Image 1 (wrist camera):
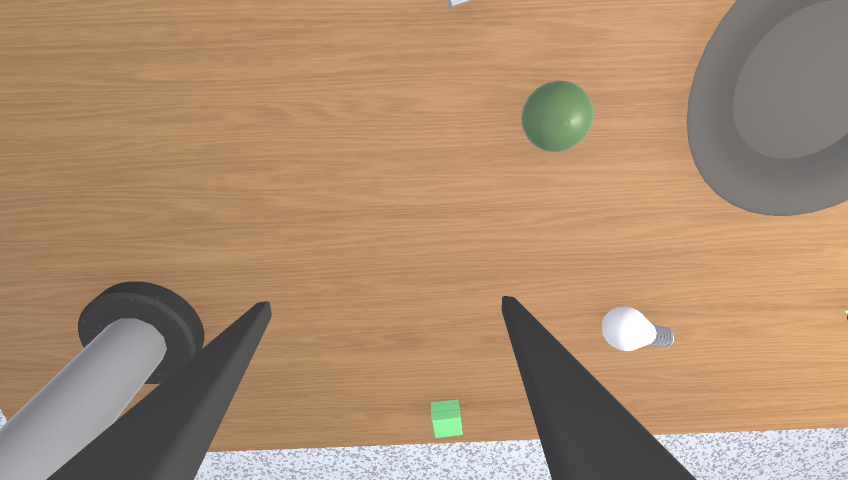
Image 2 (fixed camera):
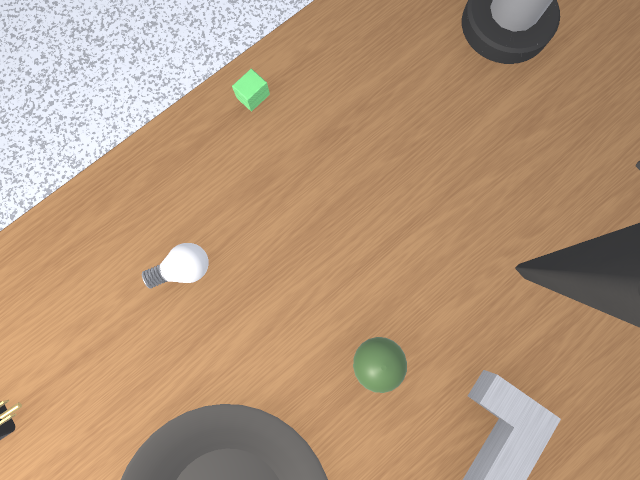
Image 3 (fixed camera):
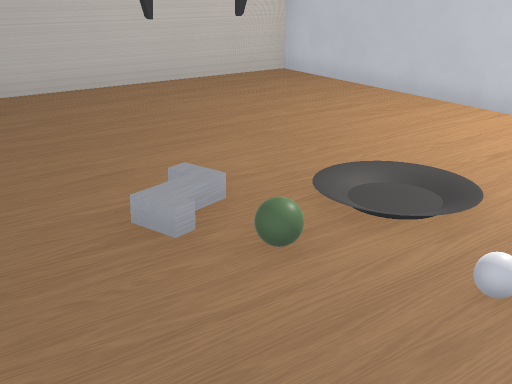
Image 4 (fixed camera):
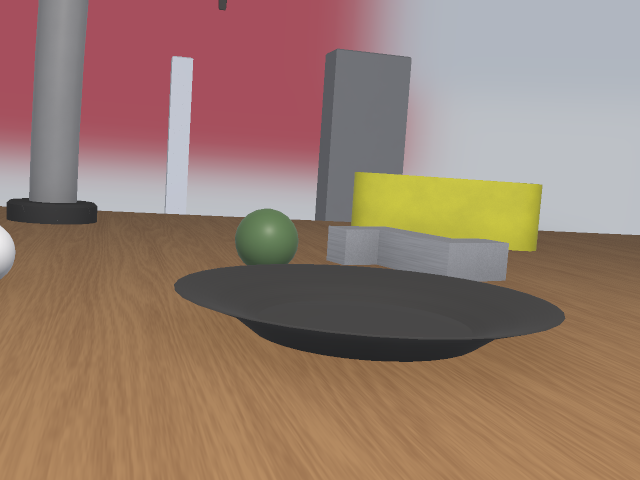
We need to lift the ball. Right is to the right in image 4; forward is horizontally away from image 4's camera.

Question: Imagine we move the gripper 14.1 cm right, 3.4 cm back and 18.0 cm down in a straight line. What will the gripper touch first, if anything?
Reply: The Z-shaped steel block
